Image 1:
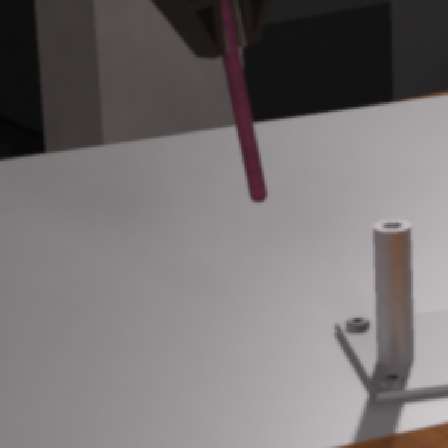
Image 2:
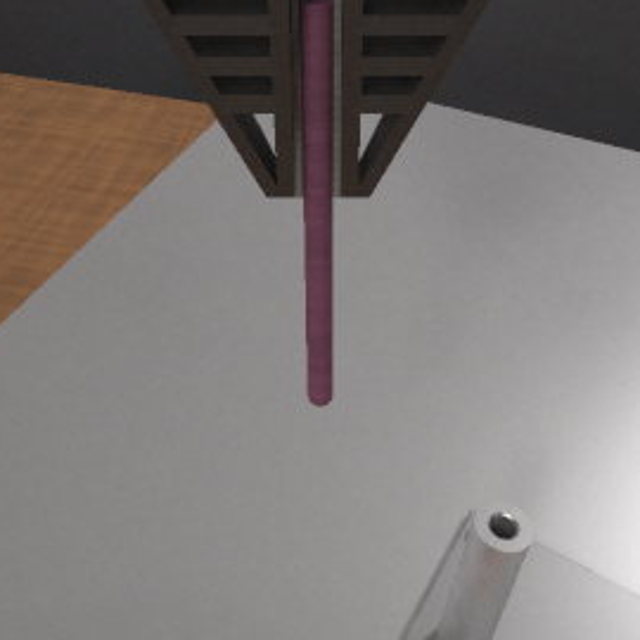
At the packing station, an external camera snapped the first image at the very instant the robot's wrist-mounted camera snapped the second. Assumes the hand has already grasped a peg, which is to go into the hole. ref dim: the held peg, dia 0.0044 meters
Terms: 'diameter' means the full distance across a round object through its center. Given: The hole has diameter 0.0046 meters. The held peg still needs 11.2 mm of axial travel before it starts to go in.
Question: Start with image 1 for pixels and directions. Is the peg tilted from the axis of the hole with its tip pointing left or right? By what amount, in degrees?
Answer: right, 8 degrees
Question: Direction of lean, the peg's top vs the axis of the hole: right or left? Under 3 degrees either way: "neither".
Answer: left
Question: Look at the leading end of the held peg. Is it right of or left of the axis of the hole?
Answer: left
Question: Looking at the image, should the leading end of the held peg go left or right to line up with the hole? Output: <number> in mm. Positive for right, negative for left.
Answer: +34
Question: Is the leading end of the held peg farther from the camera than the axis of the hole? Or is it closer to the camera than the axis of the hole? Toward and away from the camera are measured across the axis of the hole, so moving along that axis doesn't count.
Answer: closer
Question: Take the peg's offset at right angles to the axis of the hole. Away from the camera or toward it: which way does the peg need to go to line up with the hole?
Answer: away
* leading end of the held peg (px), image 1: (260, 202)
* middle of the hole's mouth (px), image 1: (392, 225)
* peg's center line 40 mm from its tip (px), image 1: (229, 51)
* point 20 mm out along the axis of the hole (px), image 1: (390, 152)
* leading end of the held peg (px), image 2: (320, 403)
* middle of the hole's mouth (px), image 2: (503, 526)
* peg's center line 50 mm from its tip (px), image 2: (317, 127)
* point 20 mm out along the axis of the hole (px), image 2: (532, 446)
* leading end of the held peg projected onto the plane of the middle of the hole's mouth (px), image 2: (314, 447)
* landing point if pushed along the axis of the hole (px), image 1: (261, 244)
